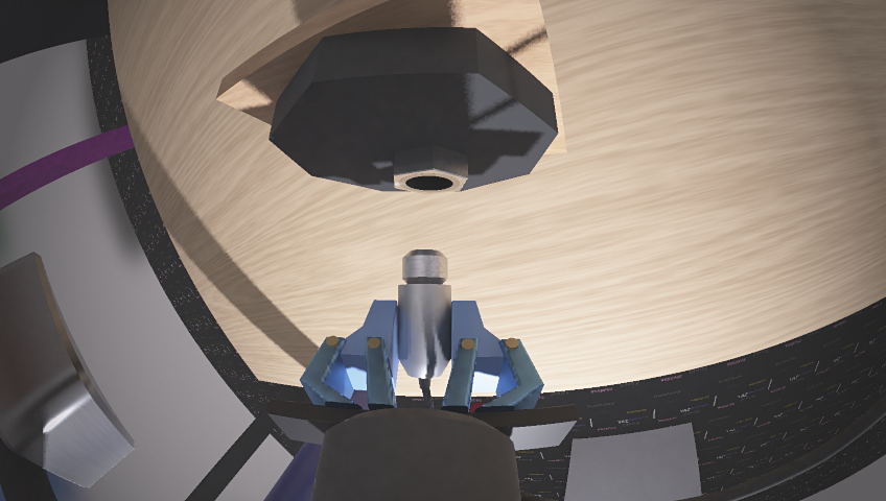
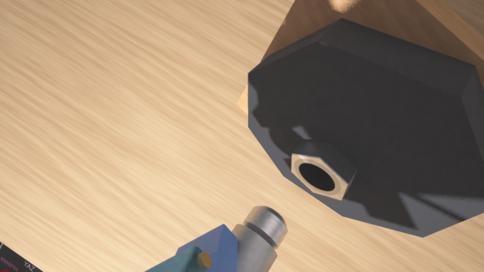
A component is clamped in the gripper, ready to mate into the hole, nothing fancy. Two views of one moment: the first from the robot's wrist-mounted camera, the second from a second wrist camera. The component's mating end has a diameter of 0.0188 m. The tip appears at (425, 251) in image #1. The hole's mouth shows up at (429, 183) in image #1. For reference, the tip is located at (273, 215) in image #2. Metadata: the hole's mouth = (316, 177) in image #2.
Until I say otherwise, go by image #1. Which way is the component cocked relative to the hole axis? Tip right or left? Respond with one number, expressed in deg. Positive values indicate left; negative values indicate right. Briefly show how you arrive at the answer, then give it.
Tip at (425, 251)
50 mm back along its center line: (424, 372)
If it were straight, that would be at (424, 370)
The difference has a component of 0.6 px right
At about 2.42 px/mm, that's 0.6 / 2.42 = 0.2 mm
Its tail end leans asin(0.2 / 50) = 0° that way
=> 0

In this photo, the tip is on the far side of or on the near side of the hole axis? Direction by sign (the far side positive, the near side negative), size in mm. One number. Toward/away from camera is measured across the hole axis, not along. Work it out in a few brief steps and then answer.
Image #1: tip at (425, 251), hole at (429, 183)
Image #2: tip at (273, 215), hole at (316, 177)
Let g be the gap along the axis, d the offset away from image #1's camera, and s the offset to the right in image #1
s ≈ -1.3 mm
In image #1 it looks 28.2 mm out along the axis: 0.95 g + 0.31 d = 28.2
In image #2 it looks -5.8 mm across the axis (right is positive): -0.71 d + 0.71 s = -5.8
Solving: g = 27.4 mm, d = 6.9 mm
=> 6.9

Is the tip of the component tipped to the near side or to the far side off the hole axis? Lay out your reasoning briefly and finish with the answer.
If it were straight, the component would be seen about 84° from end-on
It's seen about 81° from end-on
Its tail end leans 84 - 81 = 3° to the near side, so its tip points to the far side
=> Far side

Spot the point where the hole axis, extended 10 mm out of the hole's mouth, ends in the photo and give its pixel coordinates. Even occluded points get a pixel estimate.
(428, 207)

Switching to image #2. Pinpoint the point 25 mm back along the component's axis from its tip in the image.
(241, 262)

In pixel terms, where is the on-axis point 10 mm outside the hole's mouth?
(305, 192)

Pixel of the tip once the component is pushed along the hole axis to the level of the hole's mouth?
(304, 173)

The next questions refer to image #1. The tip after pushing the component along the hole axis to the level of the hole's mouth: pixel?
(426, 188)
